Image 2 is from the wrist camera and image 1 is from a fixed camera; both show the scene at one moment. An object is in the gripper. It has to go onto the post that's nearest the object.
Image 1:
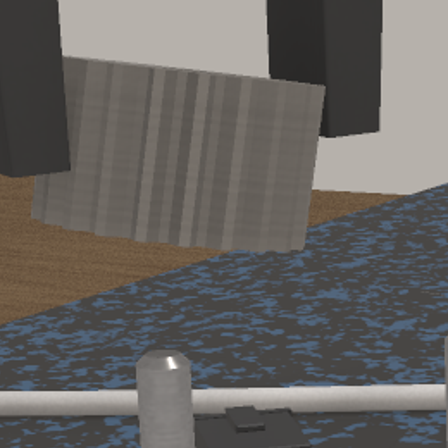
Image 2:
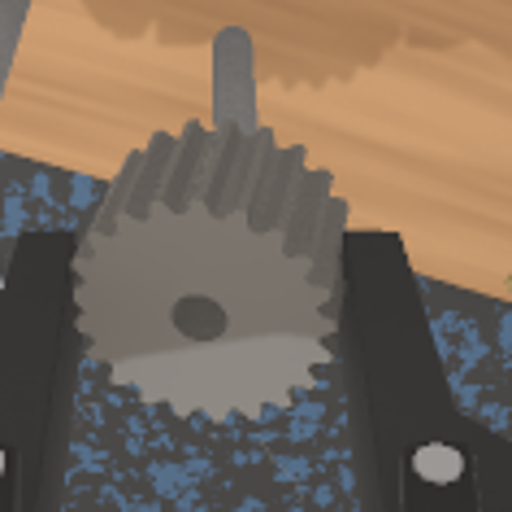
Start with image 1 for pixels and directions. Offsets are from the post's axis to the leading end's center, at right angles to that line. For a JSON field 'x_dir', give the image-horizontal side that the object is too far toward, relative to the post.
right
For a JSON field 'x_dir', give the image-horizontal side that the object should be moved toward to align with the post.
left
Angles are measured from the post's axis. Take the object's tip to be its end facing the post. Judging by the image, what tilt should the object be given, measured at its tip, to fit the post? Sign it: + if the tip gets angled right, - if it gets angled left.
10°
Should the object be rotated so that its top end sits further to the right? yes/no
no
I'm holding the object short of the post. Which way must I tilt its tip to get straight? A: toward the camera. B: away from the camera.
B
